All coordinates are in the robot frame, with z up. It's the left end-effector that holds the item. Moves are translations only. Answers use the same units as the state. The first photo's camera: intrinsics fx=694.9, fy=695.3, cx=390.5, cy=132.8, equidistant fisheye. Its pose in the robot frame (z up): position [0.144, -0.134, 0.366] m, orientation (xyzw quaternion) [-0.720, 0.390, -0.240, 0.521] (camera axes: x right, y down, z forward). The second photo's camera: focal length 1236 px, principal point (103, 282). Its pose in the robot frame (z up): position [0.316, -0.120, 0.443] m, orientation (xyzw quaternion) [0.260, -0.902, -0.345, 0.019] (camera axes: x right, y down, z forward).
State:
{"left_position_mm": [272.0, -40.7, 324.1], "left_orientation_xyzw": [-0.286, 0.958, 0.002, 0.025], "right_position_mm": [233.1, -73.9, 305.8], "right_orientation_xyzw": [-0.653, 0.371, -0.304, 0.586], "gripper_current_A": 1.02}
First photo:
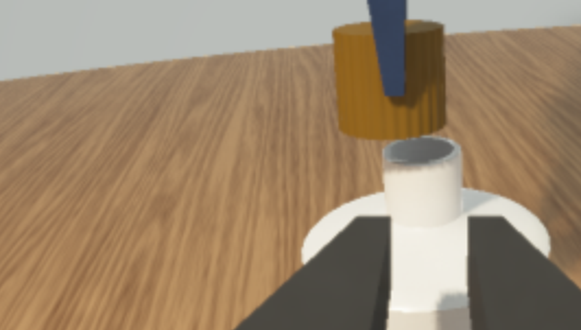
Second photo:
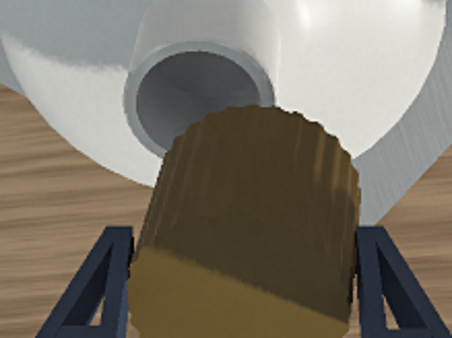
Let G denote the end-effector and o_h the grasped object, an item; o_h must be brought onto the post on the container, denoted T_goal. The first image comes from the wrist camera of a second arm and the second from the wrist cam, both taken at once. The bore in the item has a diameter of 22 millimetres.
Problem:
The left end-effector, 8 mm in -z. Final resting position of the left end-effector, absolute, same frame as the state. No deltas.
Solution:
[272.0, -40.7, 316.1]
